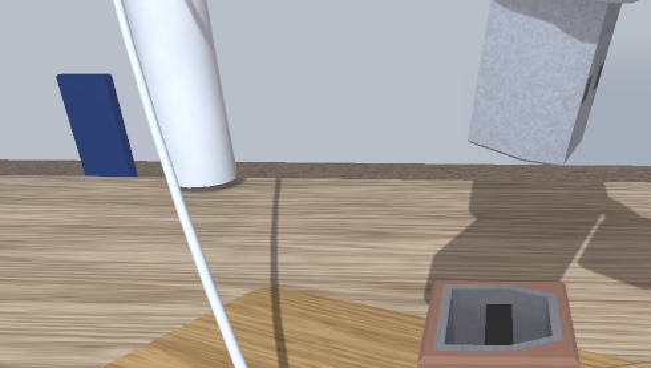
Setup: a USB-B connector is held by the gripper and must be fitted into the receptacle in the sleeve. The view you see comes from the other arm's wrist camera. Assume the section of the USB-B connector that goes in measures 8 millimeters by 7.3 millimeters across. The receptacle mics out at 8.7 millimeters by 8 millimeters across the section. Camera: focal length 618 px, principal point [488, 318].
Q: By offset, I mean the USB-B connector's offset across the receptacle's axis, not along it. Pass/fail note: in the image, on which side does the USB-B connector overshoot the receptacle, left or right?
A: Right

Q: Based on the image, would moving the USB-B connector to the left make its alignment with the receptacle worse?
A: No

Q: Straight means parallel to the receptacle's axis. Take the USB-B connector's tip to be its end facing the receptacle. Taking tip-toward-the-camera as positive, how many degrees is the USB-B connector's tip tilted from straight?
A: -8.8 degrees

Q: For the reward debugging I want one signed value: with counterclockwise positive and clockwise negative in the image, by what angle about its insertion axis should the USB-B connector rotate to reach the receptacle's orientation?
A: 19.7°

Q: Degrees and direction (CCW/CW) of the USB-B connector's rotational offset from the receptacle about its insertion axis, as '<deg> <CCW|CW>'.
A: 19.7 CW

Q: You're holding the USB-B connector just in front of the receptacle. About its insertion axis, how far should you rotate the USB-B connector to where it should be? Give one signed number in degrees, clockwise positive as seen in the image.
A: -19.7°

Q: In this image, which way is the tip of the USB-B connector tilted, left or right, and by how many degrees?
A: Left, 10.8 degrees

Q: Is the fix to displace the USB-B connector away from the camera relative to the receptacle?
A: No

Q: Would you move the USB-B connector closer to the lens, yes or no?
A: Yes
